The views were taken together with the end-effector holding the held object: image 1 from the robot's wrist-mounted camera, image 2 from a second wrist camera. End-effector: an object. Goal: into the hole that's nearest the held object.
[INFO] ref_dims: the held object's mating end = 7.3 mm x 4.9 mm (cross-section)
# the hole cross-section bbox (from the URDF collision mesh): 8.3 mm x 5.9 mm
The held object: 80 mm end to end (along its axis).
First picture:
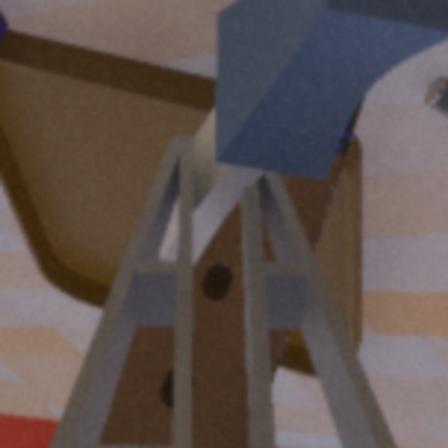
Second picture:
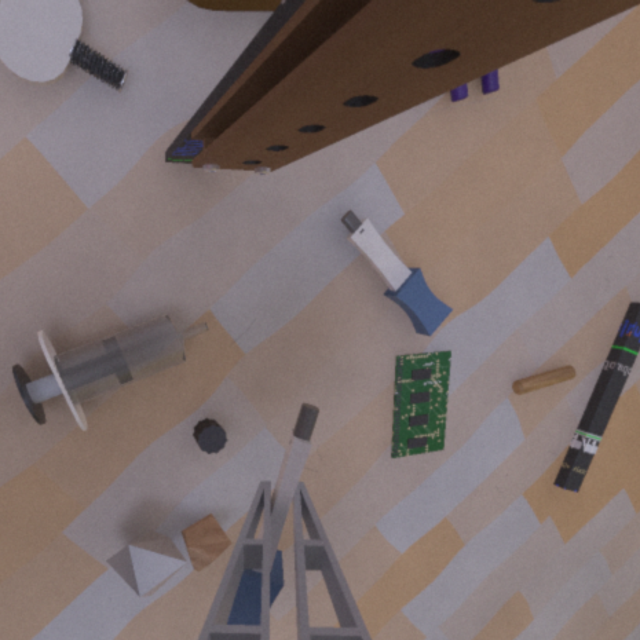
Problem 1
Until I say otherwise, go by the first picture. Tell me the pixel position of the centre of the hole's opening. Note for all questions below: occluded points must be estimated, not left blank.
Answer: (177, 387)
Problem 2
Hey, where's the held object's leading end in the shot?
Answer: (163, 240)
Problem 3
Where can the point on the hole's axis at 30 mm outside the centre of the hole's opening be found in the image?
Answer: (175, 327)
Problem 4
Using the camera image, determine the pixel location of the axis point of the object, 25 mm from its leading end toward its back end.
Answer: (212, 172)
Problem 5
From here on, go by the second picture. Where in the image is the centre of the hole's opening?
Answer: (311, 129)
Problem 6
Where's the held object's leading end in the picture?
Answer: (310, 406)
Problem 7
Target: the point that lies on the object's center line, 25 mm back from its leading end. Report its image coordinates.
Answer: (284, 490)
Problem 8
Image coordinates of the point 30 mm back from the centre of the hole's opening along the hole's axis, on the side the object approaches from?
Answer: (308, 257)
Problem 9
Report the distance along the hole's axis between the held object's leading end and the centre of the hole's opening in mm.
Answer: 69.2 mm
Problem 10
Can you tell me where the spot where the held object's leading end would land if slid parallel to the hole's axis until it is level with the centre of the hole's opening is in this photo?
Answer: (318, 126)
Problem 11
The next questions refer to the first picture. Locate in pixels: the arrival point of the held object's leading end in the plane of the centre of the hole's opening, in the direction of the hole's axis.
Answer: (169, 401)
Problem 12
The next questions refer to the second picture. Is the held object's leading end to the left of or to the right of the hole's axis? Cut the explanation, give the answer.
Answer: Right
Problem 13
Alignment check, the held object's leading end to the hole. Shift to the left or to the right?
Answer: Left
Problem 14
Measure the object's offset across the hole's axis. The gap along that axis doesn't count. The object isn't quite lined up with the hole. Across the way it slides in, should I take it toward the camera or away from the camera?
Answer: away
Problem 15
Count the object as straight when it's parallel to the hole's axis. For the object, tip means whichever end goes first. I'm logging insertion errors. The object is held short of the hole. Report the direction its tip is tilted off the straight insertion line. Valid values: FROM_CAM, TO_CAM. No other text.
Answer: FROM_CAM
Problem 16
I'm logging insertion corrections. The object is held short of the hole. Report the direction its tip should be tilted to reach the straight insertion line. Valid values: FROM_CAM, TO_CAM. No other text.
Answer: TO_CAM
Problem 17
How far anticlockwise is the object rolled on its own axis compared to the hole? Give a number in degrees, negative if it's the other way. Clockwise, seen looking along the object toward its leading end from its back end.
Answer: 20
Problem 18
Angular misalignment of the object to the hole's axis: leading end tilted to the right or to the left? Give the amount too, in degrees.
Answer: Right, 16 degrees
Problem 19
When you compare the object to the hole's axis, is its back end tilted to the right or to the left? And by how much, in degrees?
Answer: Left, 16 degrees
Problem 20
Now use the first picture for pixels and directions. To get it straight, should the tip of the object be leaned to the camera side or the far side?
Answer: Lean it 6° to the camera side.
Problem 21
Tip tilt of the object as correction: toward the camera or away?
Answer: As correction, the tip should be tilted 6° toward the camera.
